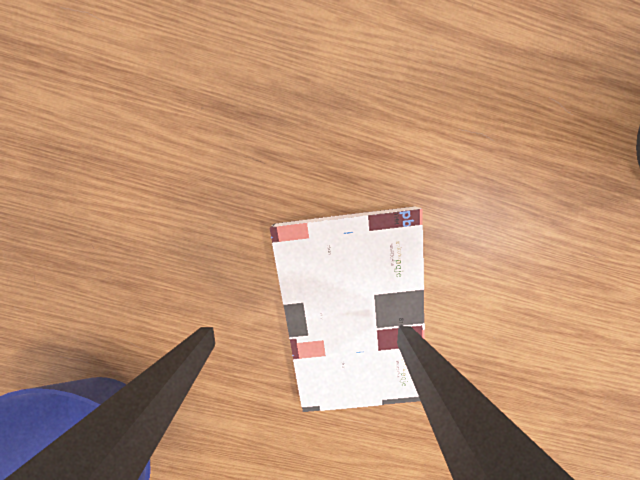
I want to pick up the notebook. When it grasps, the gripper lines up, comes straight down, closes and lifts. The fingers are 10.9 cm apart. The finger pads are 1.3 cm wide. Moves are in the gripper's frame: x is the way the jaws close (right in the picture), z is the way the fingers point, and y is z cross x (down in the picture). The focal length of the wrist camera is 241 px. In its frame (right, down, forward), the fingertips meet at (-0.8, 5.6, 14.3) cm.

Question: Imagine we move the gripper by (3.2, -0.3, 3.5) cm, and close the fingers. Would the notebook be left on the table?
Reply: No
